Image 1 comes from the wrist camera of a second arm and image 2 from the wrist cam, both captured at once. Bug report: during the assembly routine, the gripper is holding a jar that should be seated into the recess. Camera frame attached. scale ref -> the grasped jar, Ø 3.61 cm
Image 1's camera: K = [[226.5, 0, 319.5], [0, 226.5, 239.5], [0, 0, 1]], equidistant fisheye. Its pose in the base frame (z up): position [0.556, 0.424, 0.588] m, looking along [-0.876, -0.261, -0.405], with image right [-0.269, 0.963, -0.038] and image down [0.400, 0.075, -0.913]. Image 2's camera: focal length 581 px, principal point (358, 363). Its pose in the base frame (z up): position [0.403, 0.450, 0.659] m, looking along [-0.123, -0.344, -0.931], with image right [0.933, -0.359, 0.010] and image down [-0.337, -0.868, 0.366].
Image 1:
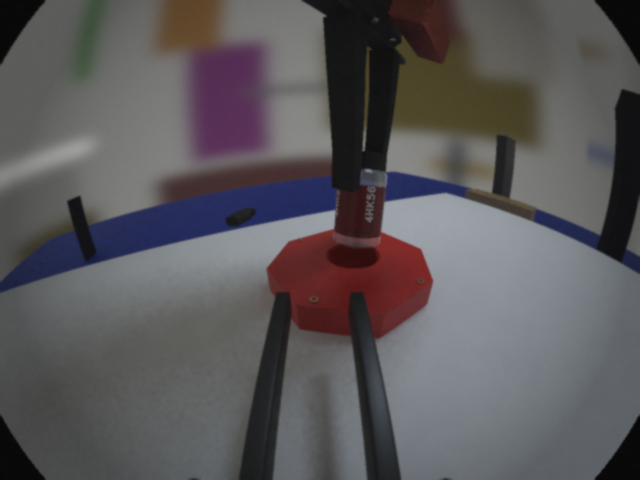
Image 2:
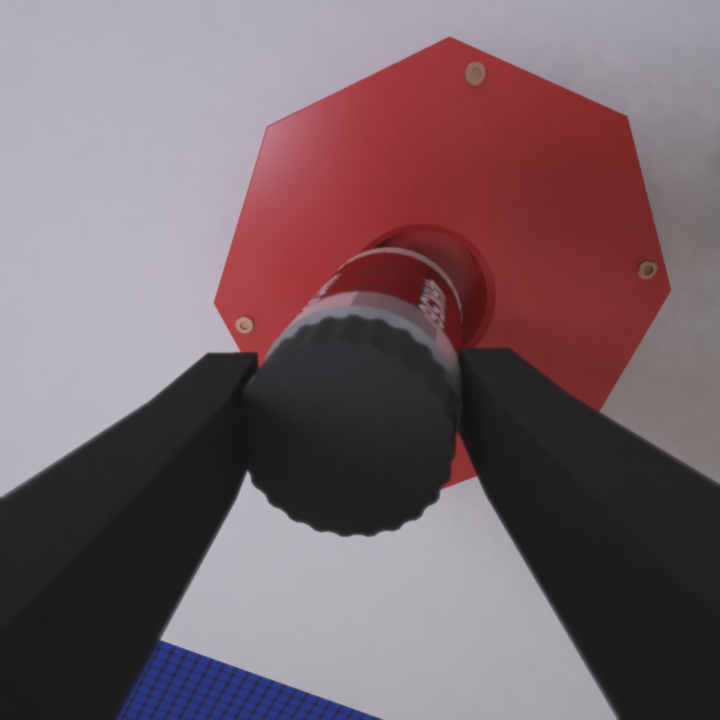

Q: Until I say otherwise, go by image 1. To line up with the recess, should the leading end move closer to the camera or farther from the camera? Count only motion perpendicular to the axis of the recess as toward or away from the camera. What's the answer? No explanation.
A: closer
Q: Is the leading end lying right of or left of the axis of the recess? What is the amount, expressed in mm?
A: right, 2.2 mm
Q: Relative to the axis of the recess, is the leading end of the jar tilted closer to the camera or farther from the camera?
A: closer
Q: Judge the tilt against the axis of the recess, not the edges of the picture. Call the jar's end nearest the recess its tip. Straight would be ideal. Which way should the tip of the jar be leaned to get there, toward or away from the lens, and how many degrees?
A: Away from the lens, 9°
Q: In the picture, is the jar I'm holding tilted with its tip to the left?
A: Yes
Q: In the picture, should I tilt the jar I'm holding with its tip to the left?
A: No
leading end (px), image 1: (356, 242)
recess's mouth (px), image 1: (353, 254)
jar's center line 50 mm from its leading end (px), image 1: (362, 177)
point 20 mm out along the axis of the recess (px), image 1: (353, 229)
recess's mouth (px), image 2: (418, 302)
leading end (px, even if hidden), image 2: (390, 315)
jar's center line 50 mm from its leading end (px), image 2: (360, 396)
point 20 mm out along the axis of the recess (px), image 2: (427, 325)
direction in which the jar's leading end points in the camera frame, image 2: [0.16, -0.37, 0.92]
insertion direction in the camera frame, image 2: [-0.01, -0.37, 0.93]
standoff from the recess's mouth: 6.6 mm
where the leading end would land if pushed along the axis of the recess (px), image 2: (389, 308)
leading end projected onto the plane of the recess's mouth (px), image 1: (356, 250)
